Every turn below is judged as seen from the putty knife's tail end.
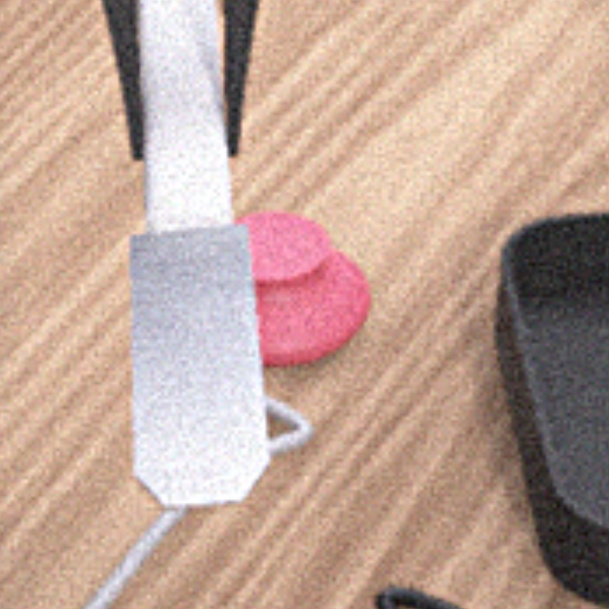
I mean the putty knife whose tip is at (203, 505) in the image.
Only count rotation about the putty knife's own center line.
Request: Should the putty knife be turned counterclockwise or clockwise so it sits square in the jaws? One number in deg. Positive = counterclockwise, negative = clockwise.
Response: +5
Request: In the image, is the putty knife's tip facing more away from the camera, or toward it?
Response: toward
